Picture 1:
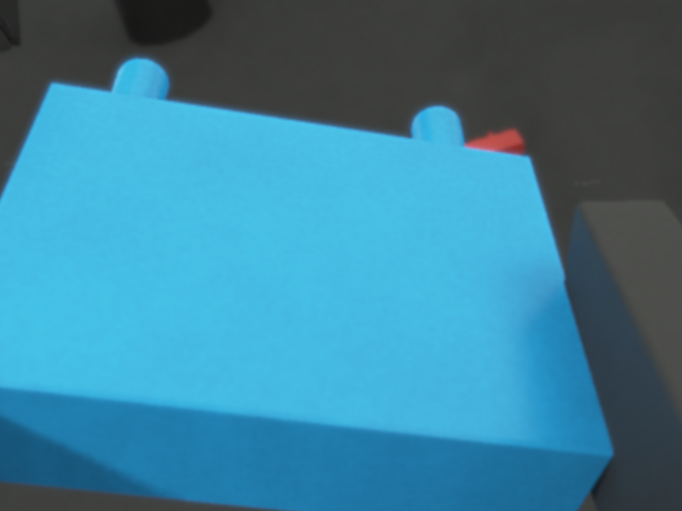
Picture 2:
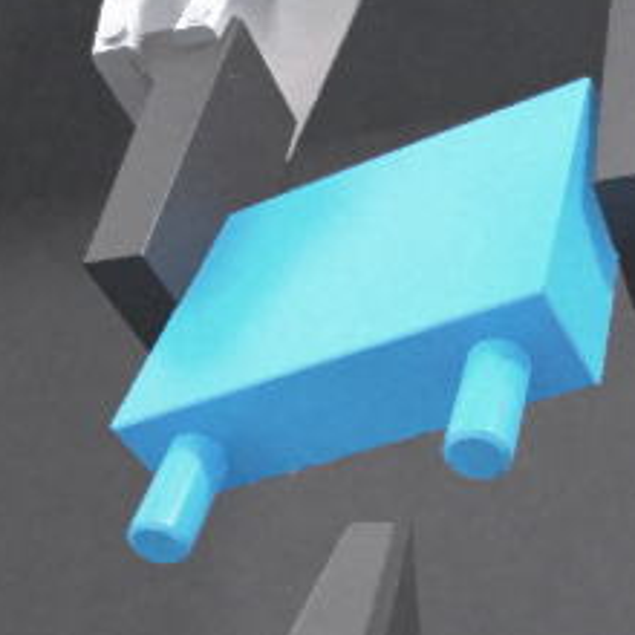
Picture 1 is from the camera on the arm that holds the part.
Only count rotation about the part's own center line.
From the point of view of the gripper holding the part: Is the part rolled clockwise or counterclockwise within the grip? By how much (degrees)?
11.2° clockwise
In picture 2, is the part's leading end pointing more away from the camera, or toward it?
Toward
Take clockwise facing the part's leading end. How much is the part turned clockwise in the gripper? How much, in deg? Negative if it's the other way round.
-11.2
